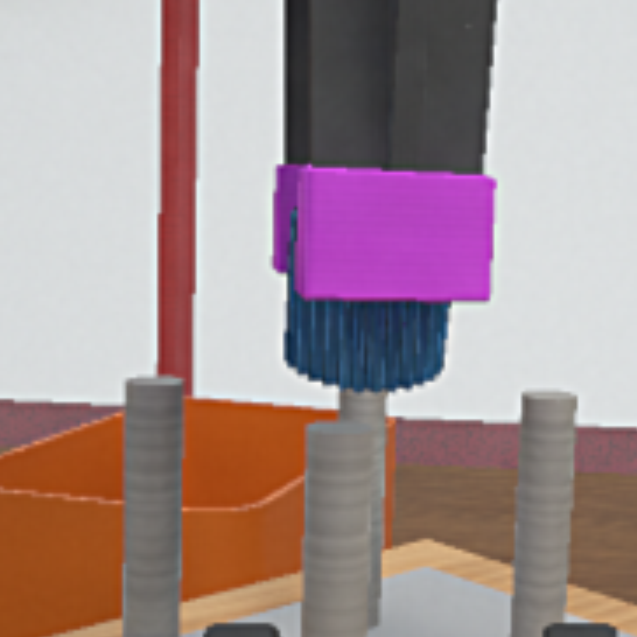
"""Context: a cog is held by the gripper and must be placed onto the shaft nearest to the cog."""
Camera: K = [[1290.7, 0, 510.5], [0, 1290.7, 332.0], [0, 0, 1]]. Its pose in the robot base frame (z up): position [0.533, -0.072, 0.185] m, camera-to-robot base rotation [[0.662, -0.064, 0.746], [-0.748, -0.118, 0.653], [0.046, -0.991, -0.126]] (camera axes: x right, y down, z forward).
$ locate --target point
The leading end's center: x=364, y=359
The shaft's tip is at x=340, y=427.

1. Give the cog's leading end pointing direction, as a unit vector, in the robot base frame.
[0.14, 0.23, -0.96]

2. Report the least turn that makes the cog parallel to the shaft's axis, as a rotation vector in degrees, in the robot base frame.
[-13, 8, 0]

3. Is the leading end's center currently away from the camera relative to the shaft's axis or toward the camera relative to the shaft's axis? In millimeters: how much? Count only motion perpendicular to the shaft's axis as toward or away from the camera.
Hard to tell from this view: somewhere between 7.0 mm toward and 5.0 mm away. A closer look or another angle would help.

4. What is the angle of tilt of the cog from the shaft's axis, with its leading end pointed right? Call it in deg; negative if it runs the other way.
-3

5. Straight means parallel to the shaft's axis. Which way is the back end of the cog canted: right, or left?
It's canted right.

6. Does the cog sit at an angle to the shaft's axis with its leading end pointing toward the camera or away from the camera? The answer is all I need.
away

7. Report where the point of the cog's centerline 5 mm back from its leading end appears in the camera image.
x=366, y=329

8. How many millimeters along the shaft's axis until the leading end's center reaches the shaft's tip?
10.7 mm

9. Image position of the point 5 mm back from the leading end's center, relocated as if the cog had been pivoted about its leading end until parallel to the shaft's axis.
x=365, y=327

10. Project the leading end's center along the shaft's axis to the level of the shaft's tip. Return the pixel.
x=361, y=427
